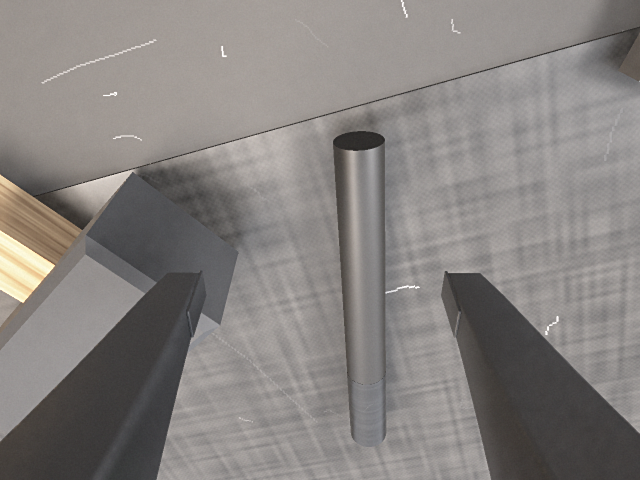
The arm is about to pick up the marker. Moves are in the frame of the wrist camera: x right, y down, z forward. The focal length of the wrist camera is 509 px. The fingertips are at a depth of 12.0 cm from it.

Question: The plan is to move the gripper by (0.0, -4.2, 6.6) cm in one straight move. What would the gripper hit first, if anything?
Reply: The table

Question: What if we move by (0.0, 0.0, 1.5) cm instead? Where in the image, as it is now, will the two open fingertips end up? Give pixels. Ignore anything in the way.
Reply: (217, 278) and (429, 278)

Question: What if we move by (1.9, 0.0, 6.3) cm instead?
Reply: (296, 268) and (452, 268)
